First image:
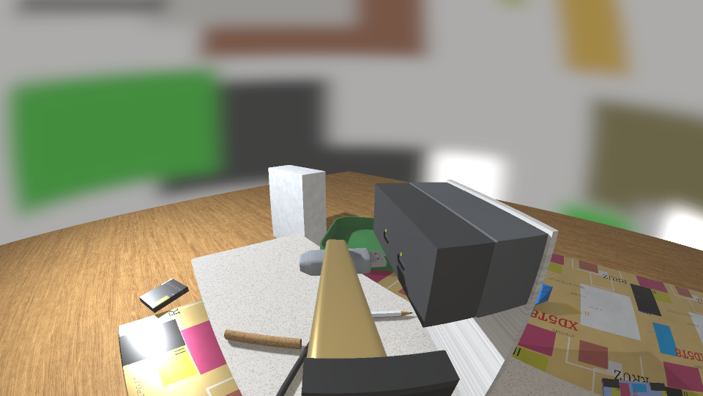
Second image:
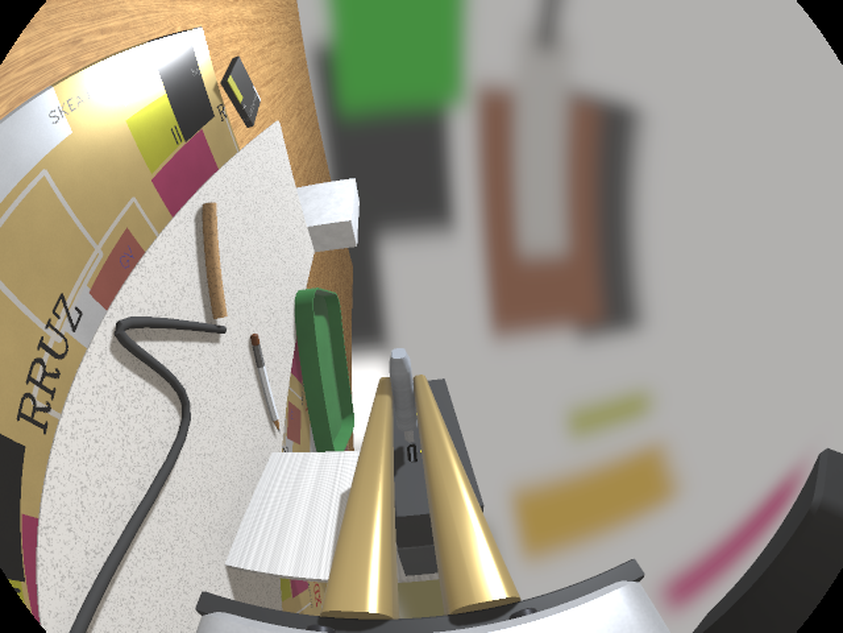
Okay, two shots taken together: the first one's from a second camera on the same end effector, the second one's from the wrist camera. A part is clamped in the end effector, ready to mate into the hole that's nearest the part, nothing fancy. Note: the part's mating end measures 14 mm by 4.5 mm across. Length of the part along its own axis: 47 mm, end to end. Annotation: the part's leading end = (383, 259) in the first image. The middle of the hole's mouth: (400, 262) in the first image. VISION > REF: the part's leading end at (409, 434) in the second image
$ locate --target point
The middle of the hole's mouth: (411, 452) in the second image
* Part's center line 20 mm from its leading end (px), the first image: (349, 261)
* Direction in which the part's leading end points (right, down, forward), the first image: [0.99, -0.02, 0.12]
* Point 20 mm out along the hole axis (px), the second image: (407, 423)
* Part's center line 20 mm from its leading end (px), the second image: (404, 403)
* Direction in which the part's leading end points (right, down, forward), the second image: [0.08, 0.95, 0.30]
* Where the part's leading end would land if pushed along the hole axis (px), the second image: (410, 445)
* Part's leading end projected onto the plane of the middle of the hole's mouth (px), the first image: (397, 258)

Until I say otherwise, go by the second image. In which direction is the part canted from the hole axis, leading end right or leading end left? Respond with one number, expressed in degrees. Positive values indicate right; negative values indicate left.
0

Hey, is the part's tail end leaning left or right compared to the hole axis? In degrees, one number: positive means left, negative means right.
0

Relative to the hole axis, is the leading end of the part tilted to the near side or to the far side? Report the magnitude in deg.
0°

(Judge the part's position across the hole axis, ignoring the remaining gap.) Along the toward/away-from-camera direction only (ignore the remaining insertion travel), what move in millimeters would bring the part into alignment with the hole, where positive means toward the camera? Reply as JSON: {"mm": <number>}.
{"mm": 6}
